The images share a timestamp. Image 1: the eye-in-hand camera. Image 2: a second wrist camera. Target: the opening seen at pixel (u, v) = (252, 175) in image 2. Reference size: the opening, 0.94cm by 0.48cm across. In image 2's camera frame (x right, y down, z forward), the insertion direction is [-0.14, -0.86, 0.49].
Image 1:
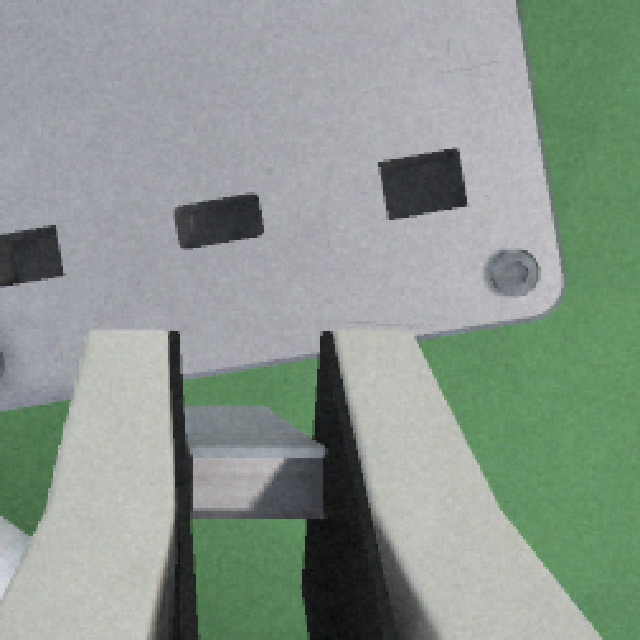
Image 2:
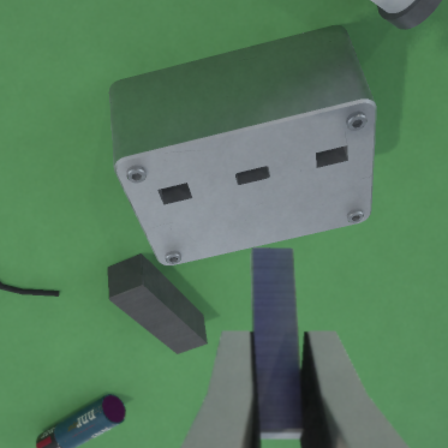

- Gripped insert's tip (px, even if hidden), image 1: [216, 431]
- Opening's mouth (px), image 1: [218, 221]
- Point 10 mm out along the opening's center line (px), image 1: [210, 217]
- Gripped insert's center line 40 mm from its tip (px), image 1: [256, 482]
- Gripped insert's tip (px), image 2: [271, 252]
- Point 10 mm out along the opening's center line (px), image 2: [258, 202]
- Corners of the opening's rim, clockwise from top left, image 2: [234, 173], [268, 165], [270, 177], [237, 185]
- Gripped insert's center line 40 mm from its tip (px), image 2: [278, 430]
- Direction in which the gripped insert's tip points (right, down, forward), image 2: [0.00, -0.88, 0.48]
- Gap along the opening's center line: 41.5 mm
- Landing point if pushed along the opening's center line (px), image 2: [242, 119]
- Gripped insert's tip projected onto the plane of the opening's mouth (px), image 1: [248, 399]
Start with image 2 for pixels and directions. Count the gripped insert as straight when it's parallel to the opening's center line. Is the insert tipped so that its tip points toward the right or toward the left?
Its tip points toward the right.
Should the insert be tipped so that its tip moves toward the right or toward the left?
Its tip should move toward the left.
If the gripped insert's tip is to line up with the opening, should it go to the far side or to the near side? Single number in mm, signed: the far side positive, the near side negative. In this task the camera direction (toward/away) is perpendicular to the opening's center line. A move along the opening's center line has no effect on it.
19.7
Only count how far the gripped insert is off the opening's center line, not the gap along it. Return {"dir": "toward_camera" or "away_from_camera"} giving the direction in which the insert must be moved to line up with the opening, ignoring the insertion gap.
{"dir": "away_from_camera"}
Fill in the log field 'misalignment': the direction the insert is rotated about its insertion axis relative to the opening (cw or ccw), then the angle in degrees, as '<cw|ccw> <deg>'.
cw 10
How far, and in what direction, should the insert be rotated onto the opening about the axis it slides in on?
10 degrees counterclockwise
